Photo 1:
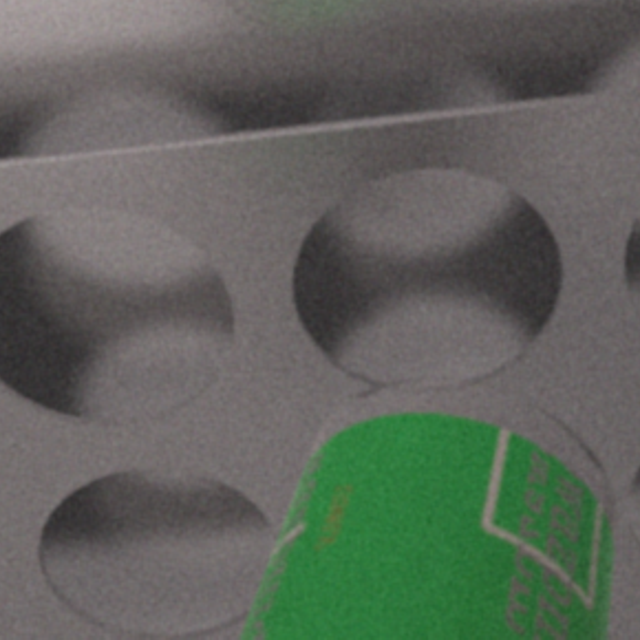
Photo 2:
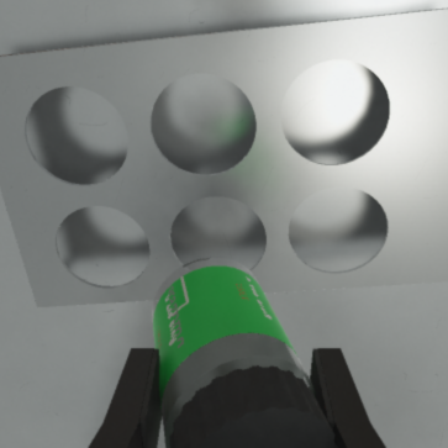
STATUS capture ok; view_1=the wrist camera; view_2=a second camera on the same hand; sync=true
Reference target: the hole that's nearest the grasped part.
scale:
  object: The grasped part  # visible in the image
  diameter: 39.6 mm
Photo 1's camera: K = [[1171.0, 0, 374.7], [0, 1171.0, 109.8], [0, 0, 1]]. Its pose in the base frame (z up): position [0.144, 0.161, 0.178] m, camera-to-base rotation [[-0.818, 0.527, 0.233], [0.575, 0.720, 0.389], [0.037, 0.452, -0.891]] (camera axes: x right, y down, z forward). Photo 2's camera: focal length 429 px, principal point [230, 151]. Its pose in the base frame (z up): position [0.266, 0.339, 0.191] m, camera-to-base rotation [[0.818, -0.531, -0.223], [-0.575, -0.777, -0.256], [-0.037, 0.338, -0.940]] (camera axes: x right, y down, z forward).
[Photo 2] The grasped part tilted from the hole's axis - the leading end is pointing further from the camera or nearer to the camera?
Further
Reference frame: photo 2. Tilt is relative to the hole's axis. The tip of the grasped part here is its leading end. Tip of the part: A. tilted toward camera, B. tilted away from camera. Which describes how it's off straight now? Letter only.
B
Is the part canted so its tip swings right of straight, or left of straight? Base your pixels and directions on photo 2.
Left
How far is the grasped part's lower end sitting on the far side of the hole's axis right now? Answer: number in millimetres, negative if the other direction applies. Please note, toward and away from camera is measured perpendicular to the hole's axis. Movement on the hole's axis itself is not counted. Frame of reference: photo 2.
0
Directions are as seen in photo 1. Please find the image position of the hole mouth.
[428, 287]
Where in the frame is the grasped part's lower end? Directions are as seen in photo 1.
[462, 483]
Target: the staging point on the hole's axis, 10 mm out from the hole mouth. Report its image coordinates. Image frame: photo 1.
[433, 324]
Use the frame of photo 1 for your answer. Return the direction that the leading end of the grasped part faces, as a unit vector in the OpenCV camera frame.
[0.24, -0.50, 0.84]
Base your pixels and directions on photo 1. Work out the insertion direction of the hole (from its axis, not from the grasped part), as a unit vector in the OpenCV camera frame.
[-0.04, -0.45, 0.89]
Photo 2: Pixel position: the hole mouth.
[218, 240]
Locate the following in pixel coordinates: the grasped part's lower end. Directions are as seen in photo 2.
[207, 303]
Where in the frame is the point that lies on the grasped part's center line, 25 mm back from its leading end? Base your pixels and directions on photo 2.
[222, 352]
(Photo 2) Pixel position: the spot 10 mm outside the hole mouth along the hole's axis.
[216, 252]
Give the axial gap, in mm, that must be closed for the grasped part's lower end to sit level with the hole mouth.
43 mm
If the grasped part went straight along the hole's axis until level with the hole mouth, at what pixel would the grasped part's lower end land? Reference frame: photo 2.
[215, 239]
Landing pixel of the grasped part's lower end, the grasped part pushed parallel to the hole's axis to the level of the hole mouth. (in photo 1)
[434, 287]
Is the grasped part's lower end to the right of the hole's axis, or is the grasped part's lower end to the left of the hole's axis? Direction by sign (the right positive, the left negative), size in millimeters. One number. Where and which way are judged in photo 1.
1
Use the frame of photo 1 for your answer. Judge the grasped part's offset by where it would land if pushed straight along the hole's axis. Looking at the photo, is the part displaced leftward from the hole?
No
